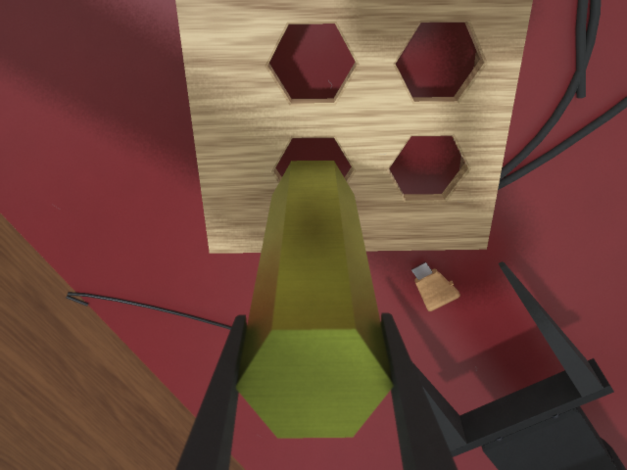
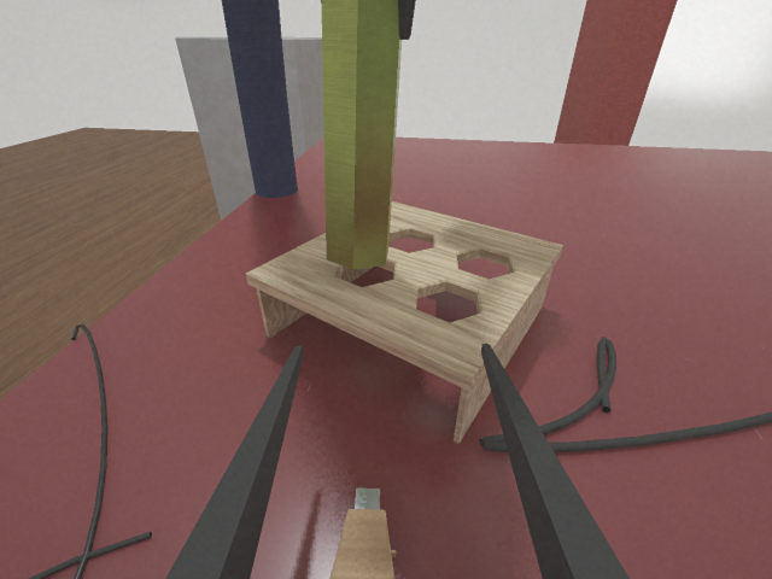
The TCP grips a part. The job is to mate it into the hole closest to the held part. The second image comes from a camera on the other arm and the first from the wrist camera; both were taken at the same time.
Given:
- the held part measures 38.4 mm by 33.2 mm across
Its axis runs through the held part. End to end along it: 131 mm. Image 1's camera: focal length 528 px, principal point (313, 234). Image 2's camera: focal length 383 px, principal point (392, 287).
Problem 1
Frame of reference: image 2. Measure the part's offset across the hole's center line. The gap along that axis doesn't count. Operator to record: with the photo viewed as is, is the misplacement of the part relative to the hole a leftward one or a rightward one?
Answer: Leftward

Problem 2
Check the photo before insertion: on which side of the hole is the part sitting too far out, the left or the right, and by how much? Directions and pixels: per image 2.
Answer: The left, 4.4 mm

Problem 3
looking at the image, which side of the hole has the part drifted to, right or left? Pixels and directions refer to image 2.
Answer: left

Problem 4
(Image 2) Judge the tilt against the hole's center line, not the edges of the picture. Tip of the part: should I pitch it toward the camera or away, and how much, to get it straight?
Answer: Away, 5°

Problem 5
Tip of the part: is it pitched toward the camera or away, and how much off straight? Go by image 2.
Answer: Toward, 5°

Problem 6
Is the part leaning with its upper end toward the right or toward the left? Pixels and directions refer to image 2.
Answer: Its upper end is leaning toward the right.

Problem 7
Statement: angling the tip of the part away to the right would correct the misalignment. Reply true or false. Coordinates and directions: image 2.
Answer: true

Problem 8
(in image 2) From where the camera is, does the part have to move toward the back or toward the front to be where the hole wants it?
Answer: back

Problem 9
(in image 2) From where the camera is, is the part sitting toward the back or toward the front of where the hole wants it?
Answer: front
